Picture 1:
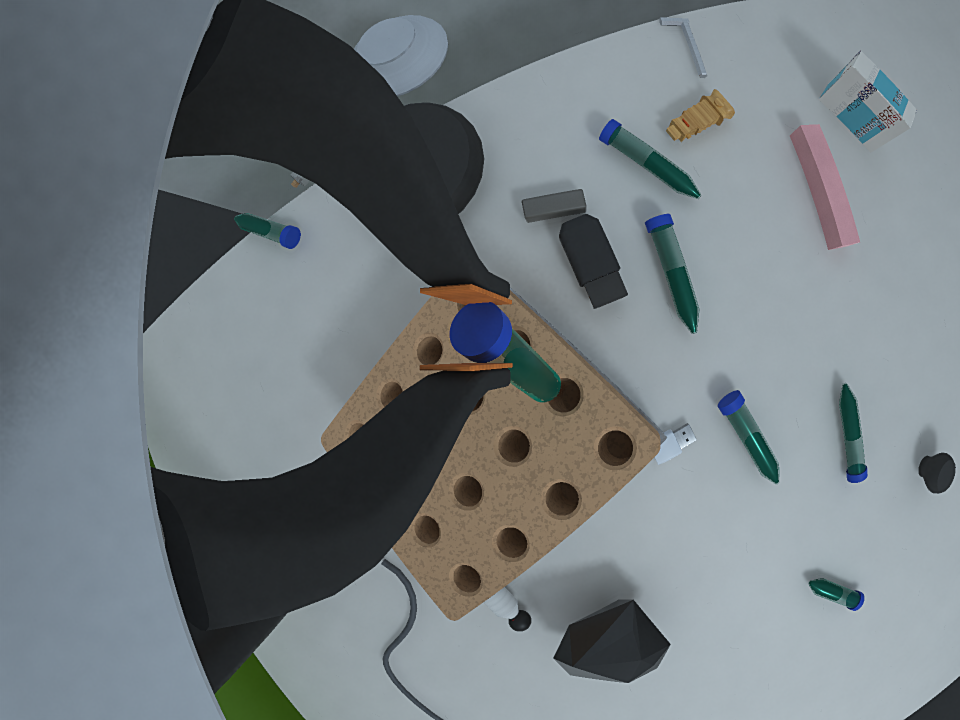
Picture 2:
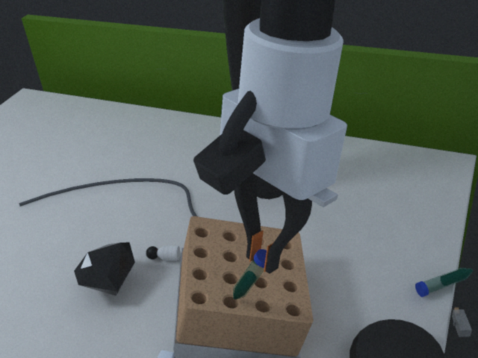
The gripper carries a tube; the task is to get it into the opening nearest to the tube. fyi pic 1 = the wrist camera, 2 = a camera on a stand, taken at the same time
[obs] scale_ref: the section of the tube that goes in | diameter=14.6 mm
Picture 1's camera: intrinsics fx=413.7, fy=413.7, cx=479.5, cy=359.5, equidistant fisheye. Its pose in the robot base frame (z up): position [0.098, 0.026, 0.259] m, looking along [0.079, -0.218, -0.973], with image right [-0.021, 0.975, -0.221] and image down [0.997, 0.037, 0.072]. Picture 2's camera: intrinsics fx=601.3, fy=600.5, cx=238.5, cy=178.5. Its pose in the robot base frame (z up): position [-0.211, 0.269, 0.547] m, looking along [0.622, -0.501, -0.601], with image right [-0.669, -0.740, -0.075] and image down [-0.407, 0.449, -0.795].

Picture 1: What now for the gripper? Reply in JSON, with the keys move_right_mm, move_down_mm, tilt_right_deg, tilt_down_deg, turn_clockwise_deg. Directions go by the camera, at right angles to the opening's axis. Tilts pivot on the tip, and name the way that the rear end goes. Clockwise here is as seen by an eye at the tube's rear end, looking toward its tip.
{"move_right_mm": 3.5, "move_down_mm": 0.6, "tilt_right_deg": 3, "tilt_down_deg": 12, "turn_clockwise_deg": 0}
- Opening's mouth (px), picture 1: (562, 394)
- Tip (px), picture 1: (553, 393)
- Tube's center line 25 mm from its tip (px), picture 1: (534, 376)
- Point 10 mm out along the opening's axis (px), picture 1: (557, 393)
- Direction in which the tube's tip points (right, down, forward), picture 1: [0.46, 0.33, 0.83]
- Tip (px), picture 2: (234, 298)
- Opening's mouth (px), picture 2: (231, 301)
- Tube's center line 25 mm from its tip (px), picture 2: (244, 284)
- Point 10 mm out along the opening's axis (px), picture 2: (233, 294)
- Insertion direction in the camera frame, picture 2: [-0.21, 0.78, 0.58]
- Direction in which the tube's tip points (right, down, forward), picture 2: [-0.40, 0.67, 0.63]
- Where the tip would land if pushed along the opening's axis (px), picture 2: (234, 300)
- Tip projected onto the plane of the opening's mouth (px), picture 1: (555, 393)
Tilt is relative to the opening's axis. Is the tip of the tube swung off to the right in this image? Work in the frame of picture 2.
No.
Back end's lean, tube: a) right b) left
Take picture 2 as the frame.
a
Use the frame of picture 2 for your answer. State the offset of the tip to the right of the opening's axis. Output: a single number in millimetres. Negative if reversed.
2.3
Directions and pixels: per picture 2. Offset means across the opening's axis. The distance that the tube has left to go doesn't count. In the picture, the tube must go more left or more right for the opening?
More left
